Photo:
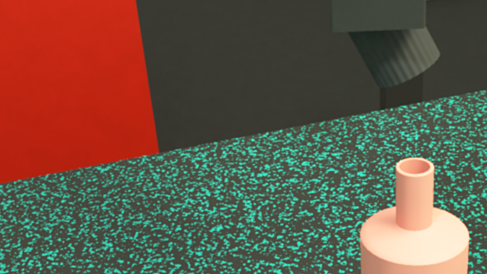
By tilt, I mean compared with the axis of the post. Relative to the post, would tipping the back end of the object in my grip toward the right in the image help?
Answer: Yes
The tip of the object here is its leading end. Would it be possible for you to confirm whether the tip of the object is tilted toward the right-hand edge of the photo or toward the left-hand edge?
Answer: It is tilted toward the right-hand edge.
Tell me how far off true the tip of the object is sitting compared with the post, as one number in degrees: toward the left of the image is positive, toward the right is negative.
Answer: -27°
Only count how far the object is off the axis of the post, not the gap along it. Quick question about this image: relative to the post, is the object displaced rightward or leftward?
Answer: It's displaced leftward.
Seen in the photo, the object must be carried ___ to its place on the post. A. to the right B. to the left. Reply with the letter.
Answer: A
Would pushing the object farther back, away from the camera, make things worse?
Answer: No
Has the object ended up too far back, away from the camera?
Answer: No
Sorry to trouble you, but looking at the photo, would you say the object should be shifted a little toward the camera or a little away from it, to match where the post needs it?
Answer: away
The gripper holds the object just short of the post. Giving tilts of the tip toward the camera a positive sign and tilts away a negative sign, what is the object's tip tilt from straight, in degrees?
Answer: +6°
